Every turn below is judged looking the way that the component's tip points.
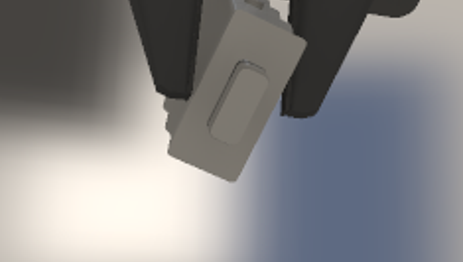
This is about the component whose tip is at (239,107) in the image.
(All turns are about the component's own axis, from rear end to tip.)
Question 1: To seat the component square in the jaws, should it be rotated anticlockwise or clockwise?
Clockwise

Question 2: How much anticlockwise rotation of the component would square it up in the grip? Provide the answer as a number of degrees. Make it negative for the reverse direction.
-15
